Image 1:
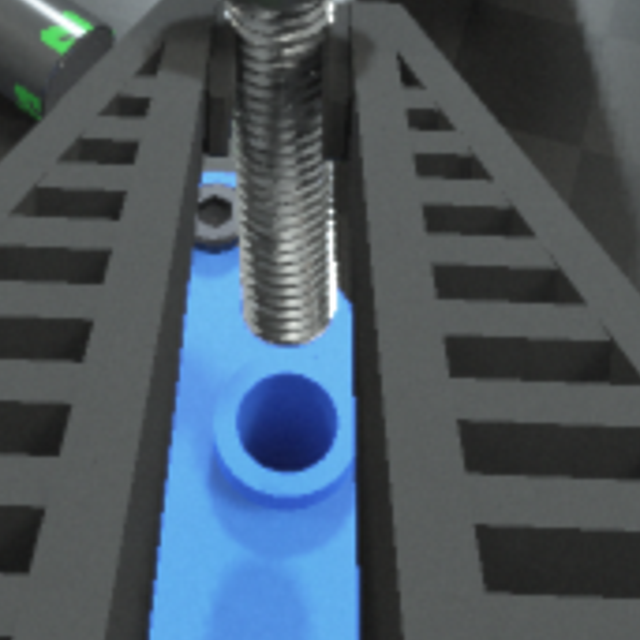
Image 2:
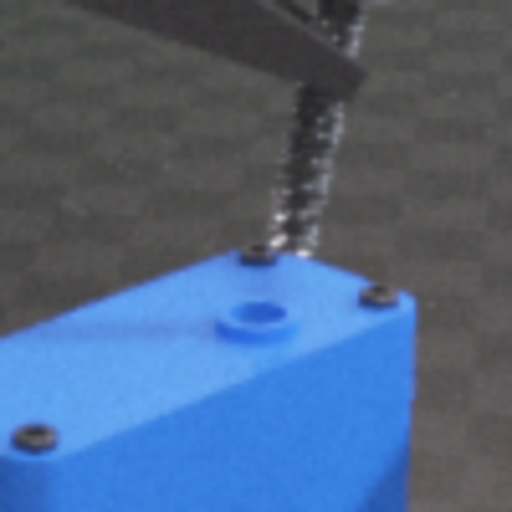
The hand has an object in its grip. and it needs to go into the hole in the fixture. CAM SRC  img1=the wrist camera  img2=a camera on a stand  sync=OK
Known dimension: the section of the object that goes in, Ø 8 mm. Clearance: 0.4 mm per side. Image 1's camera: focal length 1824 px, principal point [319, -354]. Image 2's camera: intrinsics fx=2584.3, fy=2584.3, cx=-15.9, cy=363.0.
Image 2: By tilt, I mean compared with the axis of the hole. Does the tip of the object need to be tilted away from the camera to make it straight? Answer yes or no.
yes

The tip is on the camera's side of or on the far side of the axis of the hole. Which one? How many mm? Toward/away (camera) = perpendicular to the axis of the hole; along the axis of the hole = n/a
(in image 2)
1.2 mm to the far side

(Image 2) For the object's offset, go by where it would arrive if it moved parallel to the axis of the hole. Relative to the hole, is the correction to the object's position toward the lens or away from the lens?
Toward the lens
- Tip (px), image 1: [288, 312]
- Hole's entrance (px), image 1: [287, 422]
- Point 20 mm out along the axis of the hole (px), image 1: [295, 303]
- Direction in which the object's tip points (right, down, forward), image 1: [0.01, 0.86, 0.50]
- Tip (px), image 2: [288, 249]
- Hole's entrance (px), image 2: [257, 313]
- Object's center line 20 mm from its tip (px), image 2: [315, 121]
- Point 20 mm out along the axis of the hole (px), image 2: [258, 188]
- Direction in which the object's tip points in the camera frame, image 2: [-0.16, 0.93, 0.33]
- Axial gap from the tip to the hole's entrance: 10.0 mm
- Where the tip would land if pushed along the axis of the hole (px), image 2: [287, 310]
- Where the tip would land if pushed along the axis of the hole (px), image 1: [284, 369]
